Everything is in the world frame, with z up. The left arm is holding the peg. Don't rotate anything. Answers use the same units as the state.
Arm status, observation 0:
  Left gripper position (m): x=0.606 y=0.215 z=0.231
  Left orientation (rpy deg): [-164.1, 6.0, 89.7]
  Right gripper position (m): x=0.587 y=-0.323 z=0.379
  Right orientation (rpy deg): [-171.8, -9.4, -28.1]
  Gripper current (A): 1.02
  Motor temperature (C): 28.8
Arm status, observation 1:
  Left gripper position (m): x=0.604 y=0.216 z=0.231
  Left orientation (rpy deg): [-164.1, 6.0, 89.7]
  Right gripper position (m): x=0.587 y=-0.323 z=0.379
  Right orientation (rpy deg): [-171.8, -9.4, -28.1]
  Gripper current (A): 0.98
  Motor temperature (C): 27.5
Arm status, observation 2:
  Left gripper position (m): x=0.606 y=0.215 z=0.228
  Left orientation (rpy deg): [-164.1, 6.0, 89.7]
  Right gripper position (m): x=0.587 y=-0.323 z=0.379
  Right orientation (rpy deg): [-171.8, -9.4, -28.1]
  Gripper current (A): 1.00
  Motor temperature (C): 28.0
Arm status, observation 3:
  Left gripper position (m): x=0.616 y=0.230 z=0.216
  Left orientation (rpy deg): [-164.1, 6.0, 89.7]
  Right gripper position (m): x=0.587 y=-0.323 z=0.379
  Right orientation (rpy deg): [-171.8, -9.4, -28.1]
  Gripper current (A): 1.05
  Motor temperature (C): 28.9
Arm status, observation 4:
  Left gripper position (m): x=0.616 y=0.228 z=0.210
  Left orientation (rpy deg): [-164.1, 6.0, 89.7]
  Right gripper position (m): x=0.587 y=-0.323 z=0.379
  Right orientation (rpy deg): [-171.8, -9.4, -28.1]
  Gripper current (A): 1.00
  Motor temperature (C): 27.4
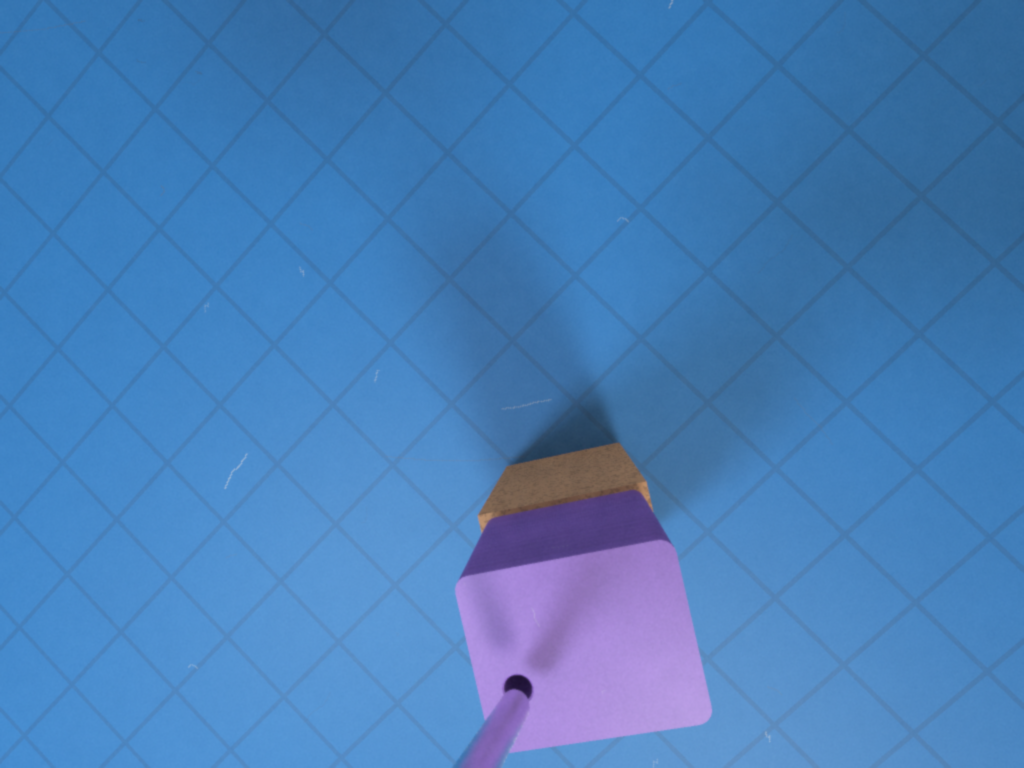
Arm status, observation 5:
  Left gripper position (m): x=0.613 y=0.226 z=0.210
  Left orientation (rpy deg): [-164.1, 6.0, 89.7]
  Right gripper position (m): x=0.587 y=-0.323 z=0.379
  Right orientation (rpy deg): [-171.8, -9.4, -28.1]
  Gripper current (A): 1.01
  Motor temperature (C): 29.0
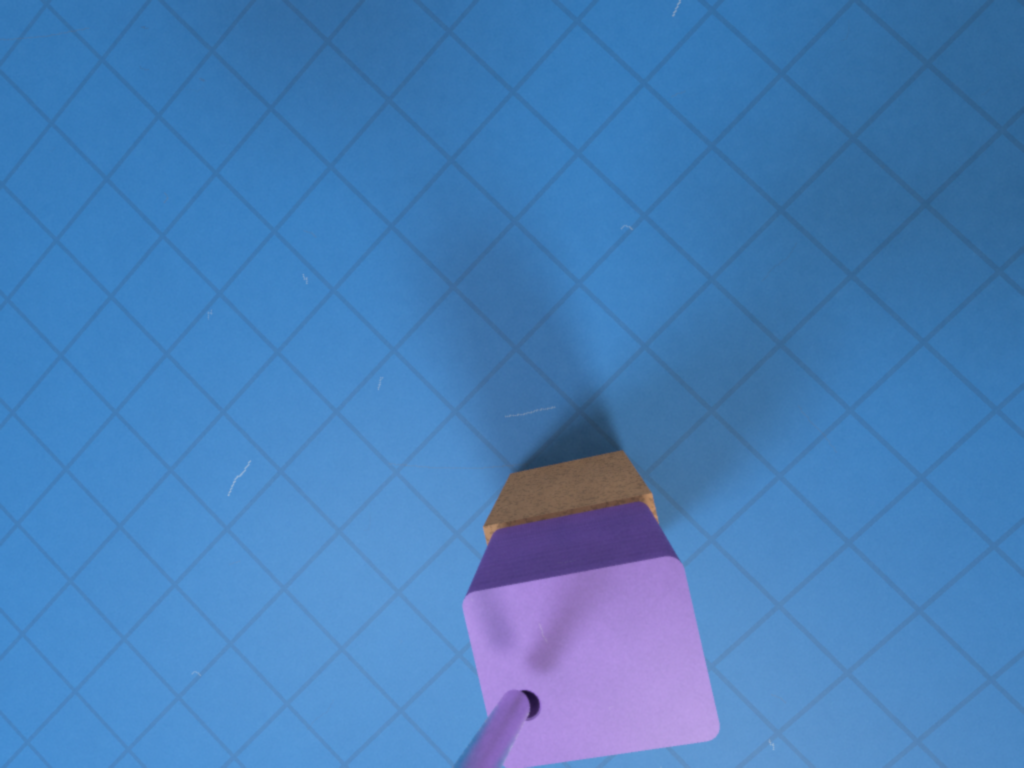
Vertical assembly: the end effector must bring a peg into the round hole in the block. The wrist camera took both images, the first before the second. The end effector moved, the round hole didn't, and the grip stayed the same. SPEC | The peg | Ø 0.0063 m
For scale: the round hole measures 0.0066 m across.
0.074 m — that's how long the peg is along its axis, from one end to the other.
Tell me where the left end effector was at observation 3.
x=0.616 y=0.230 z=0.216
